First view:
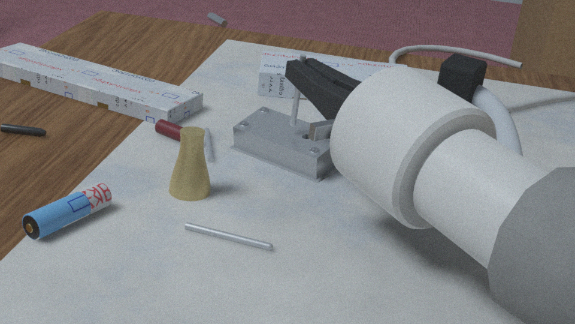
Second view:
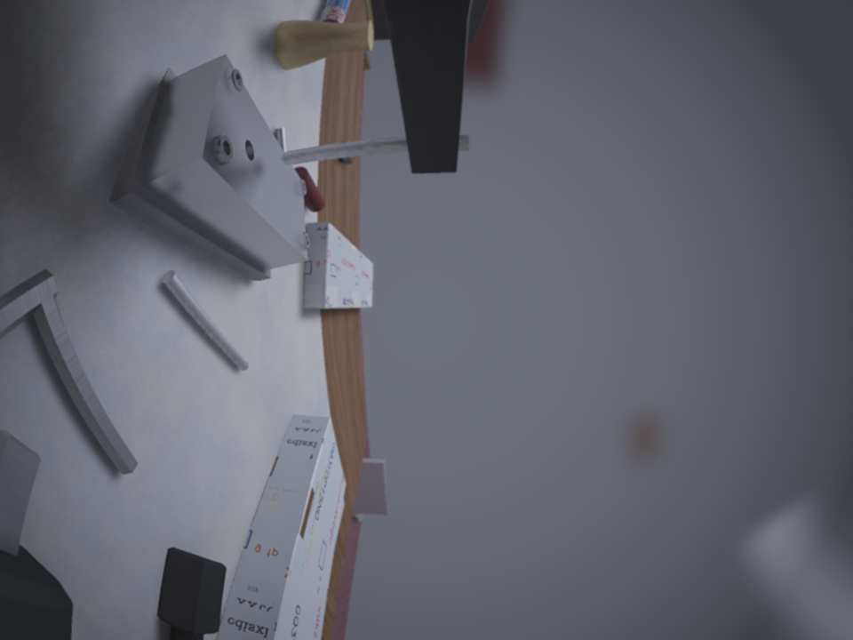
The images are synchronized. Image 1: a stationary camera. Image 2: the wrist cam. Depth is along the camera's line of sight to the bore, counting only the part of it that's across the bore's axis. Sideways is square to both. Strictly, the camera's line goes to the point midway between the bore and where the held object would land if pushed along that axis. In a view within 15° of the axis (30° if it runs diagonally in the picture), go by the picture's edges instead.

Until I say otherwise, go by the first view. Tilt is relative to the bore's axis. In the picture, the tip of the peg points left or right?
left
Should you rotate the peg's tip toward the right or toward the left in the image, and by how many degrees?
Toward the right, 8°
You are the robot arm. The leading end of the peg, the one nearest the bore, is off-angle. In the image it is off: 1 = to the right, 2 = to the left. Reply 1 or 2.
2
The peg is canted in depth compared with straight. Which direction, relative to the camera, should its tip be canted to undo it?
Away from the camera
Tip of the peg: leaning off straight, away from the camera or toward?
Toward
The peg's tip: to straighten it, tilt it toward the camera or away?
Away, by 5°.
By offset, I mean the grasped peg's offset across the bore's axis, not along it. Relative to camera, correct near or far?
Near
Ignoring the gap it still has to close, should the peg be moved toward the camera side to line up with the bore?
Yes
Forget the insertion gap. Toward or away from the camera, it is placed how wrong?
Too far away from the camera
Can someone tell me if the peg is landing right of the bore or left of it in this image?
It's landing left of it.
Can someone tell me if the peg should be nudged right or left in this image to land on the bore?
It should be nudged right.
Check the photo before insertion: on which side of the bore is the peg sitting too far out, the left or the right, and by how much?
The left, 9 mm
